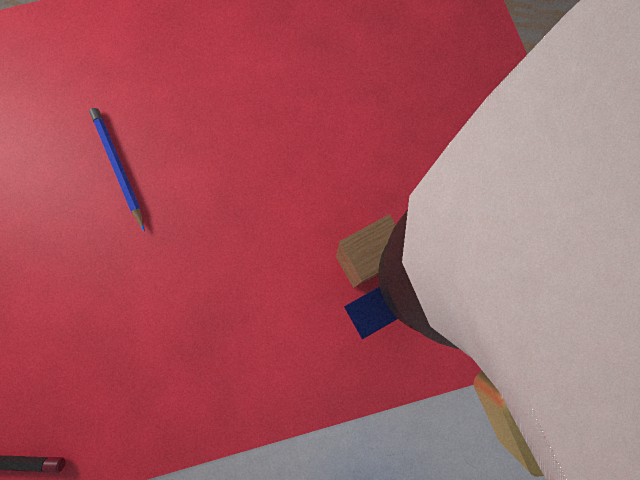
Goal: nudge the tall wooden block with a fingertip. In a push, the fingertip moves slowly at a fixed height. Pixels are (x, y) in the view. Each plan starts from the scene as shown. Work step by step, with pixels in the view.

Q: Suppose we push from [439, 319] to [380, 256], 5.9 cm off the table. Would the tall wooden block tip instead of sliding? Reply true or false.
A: Center of mass: [369, 255]
The push is 5.9 cm up, and the edge of the base is 1.4 cm past the center of mass.
Tipping takes table friction over about 0.2, and most tables have more.
Answer: true

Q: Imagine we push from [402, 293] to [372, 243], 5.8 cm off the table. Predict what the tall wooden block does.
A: Center of mass: [369, 255]
The push is 5.8 cm up, and the edge of the base is 1.4 cm past the center of mass.
Tipping takes table friction over about 0.2, and most tables have more.
Answer: It starts to tip over.
